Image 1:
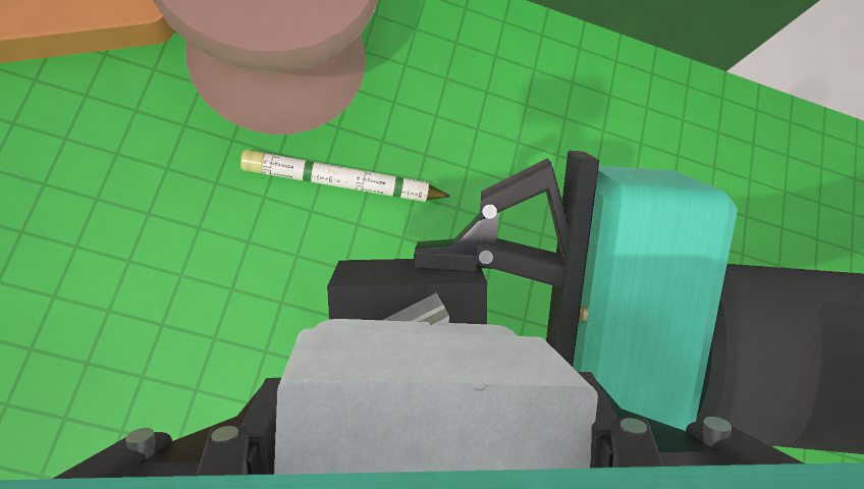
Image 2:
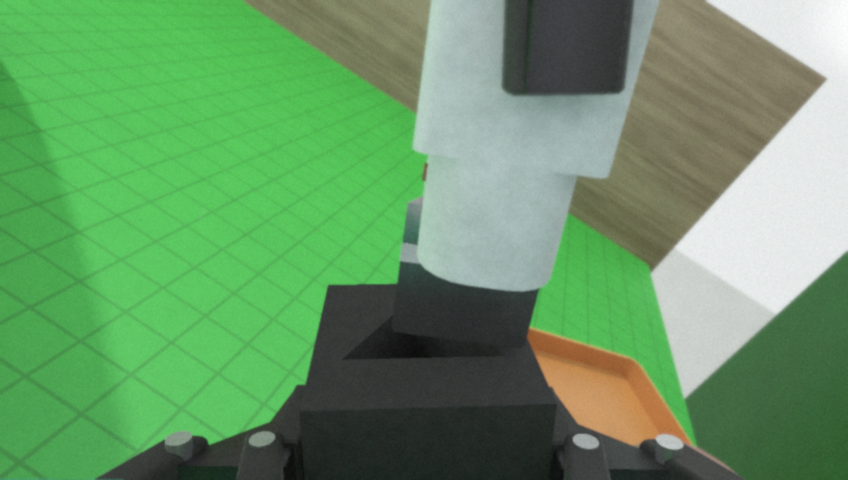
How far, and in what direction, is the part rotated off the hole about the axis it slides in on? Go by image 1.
5 degrees clockwise
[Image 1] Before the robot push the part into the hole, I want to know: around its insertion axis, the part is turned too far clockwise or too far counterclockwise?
Too far clockwise
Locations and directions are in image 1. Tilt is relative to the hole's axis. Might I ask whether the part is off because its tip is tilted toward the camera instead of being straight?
No
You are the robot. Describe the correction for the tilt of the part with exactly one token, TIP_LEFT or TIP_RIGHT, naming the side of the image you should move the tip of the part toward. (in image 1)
TIP_RIGHT
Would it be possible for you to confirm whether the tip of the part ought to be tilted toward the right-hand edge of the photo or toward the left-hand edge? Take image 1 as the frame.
It ought to be tilted toward the right-hand edge.
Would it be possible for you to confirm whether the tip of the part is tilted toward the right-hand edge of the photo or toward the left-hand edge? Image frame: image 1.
It is tilted toward the left-hand edge.
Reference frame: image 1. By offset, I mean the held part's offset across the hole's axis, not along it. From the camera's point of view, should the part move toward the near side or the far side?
Toward the far side.
